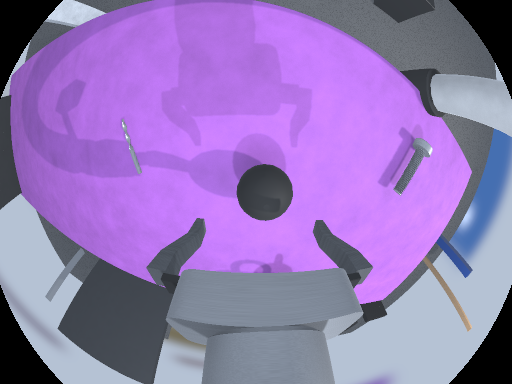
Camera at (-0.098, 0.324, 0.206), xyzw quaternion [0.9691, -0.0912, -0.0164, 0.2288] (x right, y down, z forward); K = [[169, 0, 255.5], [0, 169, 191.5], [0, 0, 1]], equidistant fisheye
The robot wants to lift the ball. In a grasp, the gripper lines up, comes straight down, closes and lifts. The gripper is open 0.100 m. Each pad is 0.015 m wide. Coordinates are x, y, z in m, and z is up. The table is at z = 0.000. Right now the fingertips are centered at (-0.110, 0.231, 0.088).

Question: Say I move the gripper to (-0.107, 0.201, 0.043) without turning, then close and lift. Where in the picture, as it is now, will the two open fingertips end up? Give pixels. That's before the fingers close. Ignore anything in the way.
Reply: (224, 221) and (305, 222)

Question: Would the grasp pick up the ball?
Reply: No.

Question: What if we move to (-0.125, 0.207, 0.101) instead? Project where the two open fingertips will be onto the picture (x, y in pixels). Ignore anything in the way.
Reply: (197, 254) and (302, 256)

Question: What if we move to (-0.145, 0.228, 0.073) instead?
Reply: (180, 222) and (276, 226)
